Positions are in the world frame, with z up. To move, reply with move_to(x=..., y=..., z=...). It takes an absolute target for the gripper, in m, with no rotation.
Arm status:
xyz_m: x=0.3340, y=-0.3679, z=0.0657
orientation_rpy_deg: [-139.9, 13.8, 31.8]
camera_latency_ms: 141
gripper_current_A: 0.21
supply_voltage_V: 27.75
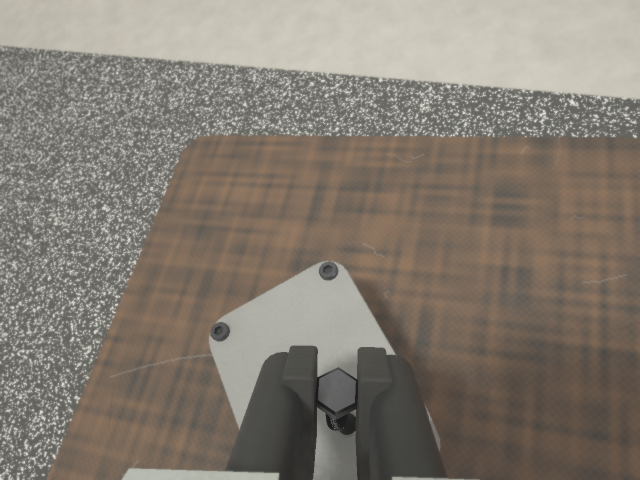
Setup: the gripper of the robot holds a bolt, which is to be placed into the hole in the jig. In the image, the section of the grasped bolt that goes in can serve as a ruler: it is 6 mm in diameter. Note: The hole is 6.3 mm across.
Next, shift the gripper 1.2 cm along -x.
move_to(x=0.3220, y=-0.3679, z=0.0657)
